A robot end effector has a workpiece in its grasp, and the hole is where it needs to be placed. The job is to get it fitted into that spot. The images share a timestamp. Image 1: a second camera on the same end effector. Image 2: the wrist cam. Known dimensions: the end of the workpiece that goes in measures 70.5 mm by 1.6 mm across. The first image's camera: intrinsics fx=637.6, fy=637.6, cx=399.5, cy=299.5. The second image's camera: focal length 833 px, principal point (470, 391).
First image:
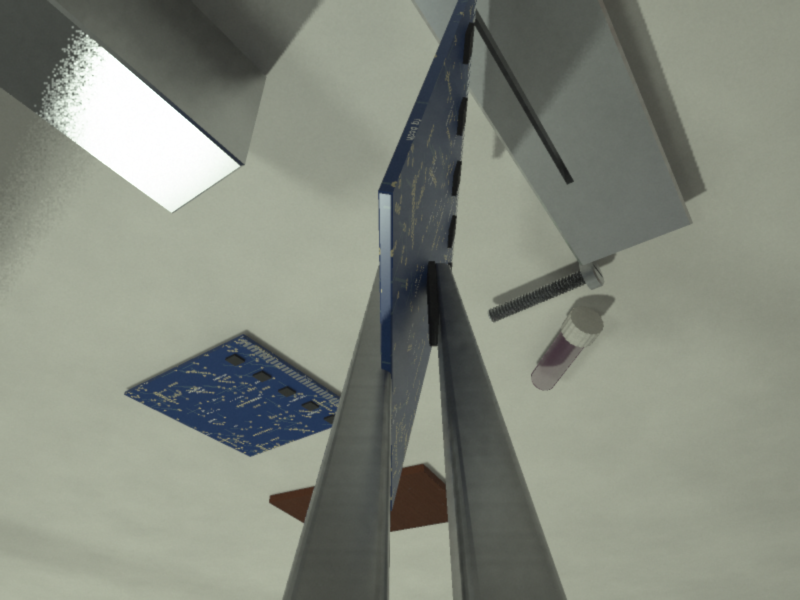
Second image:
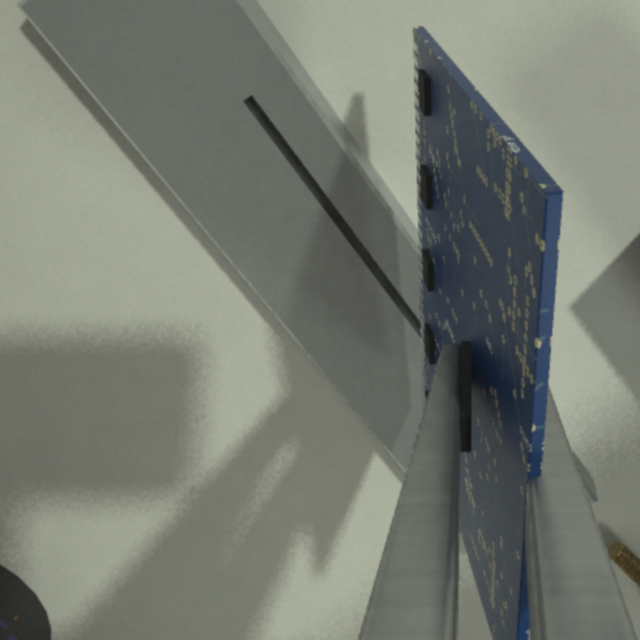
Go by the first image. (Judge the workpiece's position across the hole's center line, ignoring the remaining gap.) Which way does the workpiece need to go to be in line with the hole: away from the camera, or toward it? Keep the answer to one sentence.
It needs to go toward the camera.

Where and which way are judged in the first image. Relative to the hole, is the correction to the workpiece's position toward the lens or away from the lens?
Toward the lens

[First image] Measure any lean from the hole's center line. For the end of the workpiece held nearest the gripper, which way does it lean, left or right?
left

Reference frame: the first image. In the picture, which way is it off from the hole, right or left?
left

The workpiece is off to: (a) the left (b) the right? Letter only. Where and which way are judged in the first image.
a

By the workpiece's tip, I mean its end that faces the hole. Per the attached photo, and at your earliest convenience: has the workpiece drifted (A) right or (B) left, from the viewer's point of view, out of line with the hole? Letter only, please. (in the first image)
B

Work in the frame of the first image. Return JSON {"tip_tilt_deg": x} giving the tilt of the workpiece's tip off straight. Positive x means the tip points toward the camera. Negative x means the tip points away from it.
{"tip_tilt_deg": -8}

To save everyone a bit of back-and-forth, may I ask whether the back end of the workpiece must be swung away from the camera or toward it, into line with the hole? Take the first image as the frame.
Away

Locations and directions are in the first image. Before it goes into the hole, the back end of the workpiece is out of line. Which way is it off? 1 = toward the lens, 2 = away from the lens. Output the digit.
1

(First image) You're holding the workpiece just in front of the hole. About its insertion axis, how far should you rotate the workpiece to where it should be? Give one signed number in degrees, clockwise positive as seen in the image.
-33°
